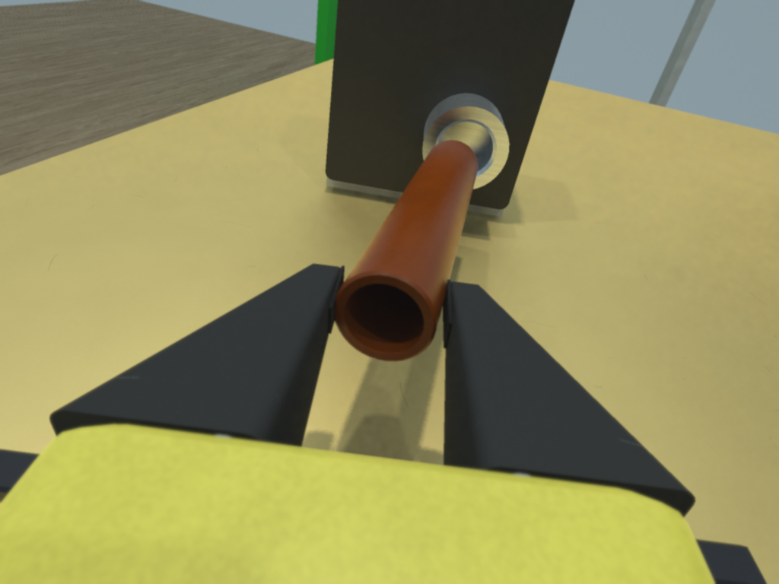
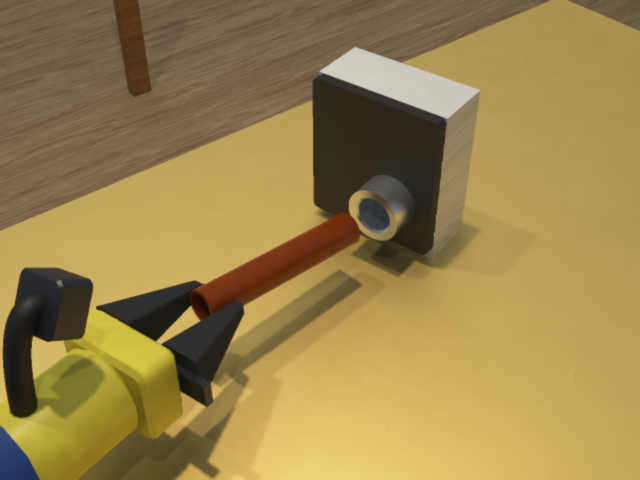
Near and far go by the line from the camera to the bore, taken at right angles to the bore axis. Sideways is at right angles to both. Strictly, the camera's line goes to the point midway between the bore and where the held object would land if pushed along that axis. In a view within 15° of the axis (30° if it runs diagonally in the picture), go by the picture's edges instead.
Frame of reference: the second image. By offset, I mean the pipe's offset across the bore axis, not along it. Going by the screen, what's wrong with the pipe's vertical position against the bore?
It's high
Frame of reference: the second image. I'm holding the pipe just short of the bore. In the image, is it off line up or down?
up
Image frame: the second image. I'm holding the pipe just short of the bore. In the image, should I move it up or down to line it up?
down
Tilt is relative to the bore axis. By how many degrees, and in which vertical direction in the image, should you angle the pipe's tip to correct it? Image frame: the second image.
11° up
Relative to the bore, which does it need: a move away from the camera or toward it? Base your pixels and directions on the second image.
toward
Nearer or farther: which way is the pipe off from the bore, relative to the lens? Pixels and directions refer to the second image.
Farther
